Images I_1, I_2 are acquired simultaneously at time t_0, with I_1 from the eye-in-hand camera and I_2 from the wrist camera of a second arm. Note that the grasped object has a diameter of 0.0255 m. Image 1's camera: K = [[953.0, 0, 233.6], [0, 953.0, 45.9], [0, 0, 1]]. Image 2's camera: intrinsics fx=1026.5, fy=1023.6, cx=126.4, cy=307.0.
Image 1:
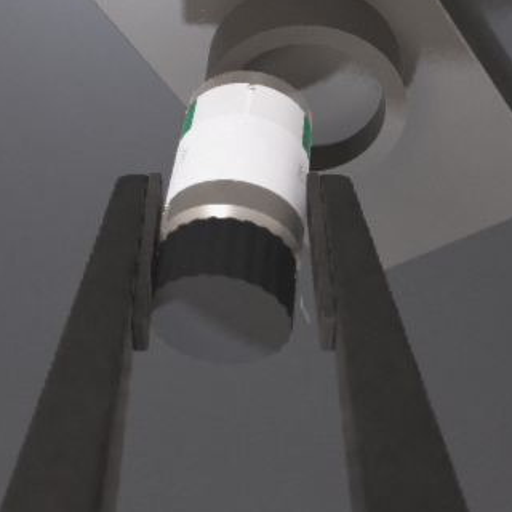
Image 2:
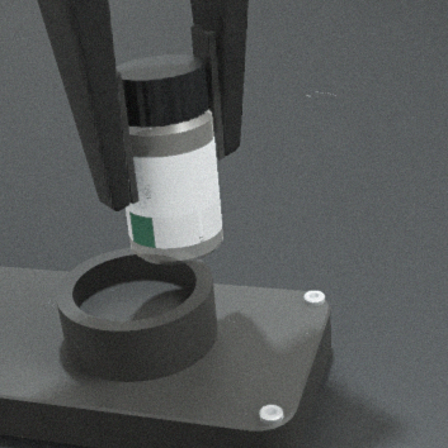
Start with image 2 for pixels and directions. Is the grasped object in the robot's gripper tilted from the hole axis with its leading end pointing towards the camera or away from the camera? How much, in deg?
Towards, 6°
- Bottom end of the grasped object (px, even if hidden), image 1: [250, 112]
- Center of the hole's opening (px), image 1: [303, 111]
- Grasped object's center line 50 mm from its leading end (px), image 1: [219, 316]
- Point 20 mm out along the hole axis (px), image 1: [304, 172]
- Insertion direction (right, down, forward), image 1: [0.06, -0.56, 0.83]
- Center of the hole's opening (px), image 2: [134, 285]
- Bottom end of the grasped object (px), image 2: [177, 248]
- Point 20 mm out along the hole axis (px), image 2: [125, 224]
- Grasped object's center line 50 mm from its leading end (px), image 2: [157, 70]
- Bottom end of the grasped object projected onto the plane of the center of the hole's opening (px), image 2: [181, 279]
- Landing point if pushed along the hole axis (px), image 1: [252, 82]
